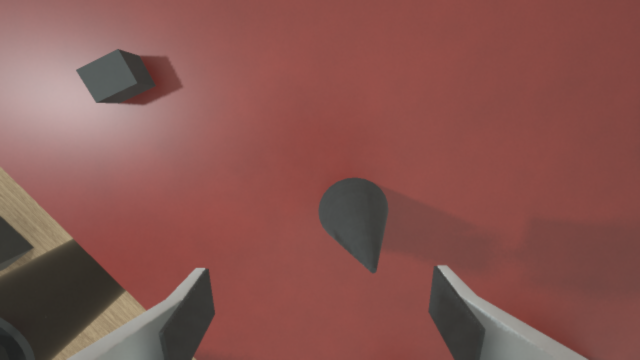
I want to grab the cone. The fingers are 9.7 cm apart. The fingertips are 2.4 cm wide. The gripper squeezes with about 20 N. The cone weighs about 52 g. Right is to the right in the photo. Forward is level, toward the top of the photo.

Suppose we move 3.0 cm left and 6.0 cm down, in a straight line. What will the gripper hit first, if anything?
The cone

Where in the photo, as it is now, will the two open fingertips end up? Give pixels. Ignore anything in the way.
(204, 230) and (348, 229)

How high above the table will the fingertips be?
2.3 cm
